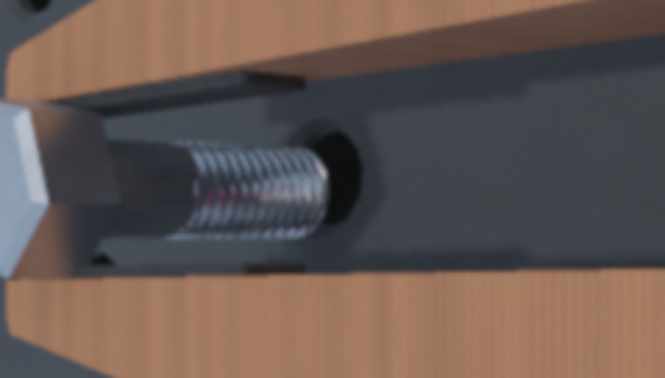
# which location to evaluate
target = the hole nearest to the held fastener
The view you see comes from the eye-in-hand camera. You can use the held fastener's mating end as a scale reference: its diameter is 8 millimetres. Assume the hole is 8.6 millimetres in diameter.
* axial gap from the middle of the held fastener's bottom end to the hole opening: 2.6 mm
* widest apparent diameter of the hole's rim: 99 px
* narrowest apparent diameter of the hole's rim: 71 px
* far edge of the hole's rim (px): (285, 175)
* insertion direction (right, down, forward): [0.81, 0.00, 0.59]
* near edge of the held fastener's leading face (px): (330, 194)
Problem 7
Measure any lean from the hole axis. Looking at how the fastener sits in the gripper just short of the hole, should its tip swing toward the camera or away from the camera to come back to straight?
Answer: Its tip should swing 3° toward the camera.
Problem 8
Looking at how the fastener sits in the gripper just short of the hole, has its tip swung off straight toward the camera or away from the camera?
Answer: Its tip has swung 3° away from the camera.
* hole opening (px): (319, 177)
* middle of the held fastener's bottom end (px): (296, 192)
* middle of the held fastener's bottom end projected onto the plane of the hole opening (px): (318, 193)
